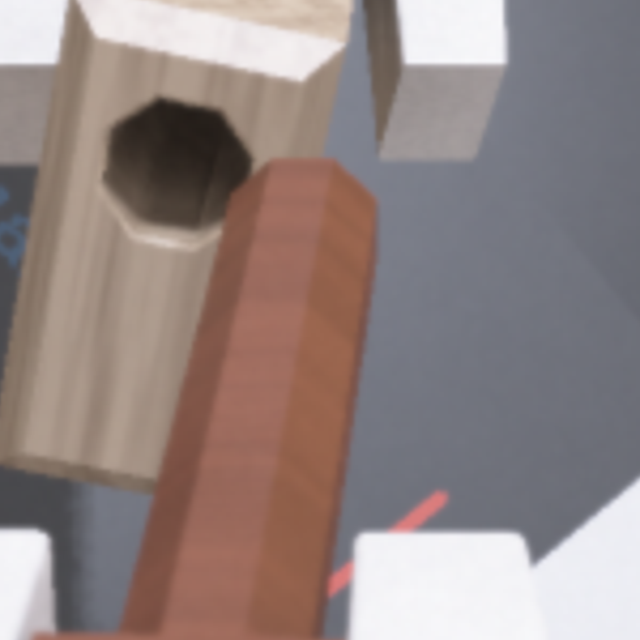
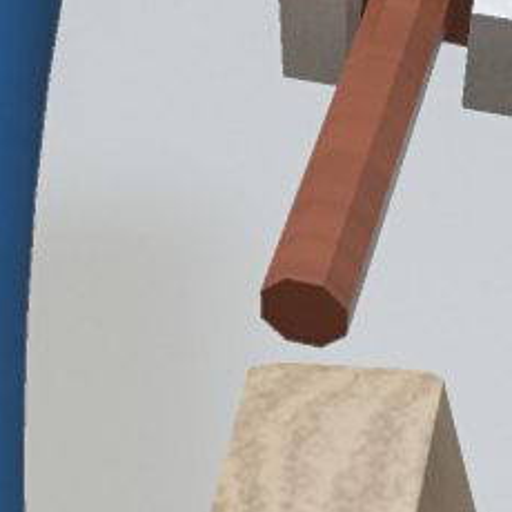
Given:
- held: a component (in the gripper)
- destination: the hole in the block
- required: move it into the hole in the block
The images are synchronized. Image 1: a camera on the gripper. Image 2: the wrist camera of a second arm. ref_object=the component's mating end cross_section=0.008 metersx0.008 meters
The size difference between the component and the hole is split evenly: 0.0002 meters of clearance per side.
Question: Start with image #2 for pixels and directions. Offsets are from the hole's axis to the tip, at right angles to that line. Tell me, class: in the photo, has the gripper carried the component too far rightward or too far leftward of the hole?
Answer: It has carried it too far leftward.
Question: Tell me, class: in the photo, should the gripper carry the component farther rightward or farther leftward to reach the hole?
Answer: It should carry it farther rightward.
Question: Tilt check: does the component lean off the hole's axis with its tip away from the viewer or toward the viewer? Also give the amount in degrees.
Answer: toward, 7 degrees
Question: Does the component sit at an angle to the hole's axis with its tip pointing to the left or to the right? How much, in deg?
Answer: left, 3 degrees
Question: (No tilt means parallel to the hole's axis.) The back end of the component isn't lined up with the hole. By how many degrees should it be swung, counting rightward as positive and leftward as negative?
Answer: -3°
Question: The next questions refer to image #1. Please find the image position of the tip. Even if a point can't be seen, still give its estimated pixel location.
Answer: (304, 224)
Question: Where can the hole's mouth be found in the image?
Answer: (176, 173)
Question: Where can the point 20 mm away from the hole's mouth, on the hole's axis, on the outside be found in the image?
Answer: (139, 292)
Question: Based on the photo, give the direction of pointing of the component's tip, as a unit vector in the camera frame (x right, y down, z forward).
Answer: [0.04, -0.51, 0.86]
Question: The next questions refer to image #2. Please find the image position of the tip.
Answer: (303, 314)
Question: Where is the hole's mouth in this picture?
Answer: (371, 413)
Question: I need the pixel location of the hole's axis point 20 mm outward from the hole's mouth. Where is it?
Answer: (413, 230)
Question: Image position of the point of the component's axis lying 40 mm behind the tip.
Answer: (401, 34)
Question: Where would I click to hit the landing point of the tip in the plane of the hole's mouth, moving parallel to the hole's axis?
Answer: (282, 397)
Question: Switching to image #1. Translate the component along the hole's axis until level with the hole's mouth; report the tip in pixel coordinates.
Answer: (312, 175)
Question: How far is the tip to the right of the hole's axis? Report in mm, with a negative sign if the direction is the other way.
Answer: 7.7
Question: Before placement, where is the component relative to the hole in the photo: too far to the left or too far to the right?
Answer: It's too far to the right.
